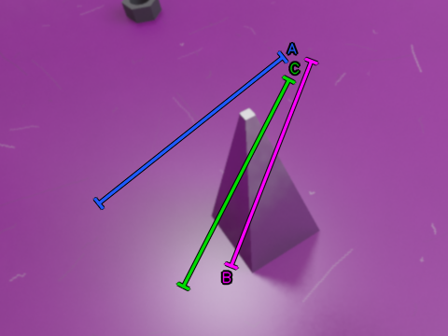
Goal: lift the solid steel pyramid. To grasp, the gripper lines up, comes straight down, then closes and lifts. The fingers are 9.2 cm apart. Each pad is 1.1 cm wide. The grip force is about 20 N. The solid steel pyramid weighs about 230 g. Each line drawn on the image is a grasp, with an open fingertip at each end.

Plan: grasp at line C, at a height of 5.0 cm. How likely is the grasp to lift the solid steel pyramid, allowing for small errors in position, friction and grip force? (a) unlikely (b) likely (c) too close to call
b
